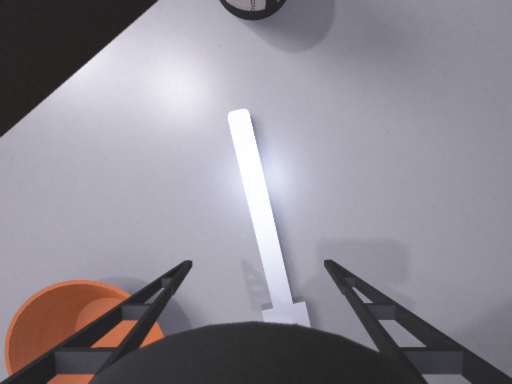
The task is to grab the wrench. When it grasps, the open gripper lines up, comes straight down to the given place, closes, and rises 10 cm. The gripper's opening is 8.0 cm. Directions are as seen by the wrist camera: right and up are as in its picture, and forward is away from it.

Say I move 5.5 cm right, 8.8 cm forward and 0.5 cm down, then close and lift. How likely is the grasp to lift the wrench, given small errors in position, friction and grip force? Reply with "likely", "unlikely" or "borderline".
unlikely

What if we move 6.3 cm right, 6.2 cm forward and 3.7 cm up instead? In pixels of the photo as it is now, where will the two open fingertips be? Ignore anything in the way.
[284, 199] and [380, 198]
